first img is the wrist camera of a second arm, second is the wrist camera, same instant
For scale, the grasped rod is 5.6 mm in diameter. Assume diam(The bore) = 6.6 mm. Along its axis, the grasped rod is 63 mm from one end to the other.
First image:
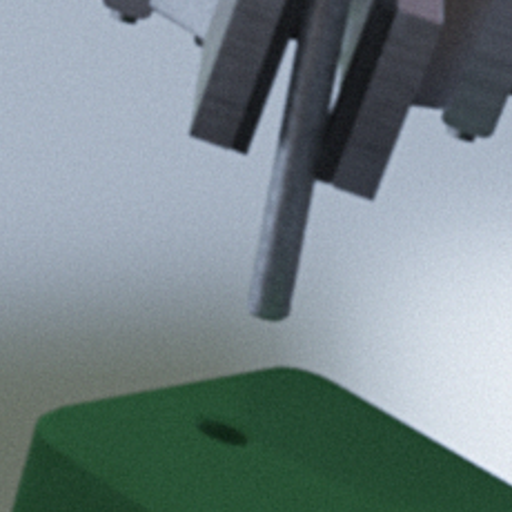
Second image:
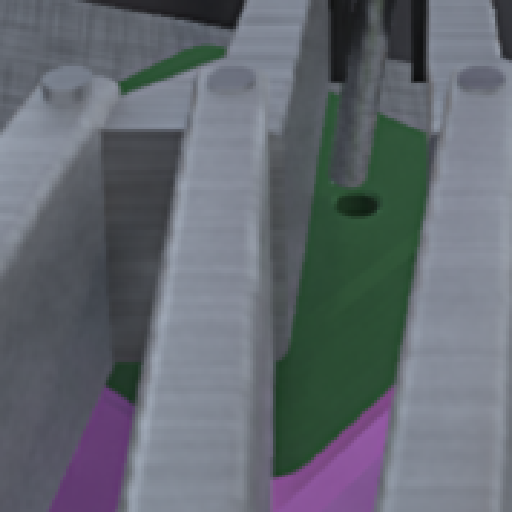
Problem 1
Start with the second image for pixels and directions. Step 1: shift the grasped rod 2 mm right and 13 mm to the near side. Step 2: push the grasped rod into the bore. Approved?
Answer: Not yet. That move goes the wrong way. Swing the grasped rod's back end 6° left, pivoting on its tip. Move the grasped rod 2 mm right and 13 mm to the far side. Then guide it straight in.
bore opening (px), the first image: (224, 430)
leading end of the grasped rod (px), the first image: (266, 314)
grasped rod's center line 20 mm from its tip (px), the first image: (295, 167)
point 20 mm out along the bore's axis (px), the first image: (269, 283)
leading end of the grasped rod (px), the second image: (346, 179)
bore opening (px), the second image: (356, 202)
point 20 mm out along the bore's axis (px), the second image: (363, 80)
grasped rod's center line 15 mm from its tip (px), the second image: (362, 82)
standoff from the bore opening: 12 mm
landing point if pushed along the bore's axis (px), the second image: (342, 252)
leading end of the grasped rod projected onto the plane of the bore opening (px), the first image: (241, 396)
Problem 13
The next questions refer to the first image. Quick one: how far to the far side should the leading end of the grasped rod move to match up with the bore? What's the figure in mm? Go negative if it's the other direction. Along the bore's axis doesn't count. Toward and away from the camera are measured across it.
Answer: -13
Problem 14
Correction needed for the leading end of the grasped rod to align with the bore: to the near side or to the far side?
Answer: near side
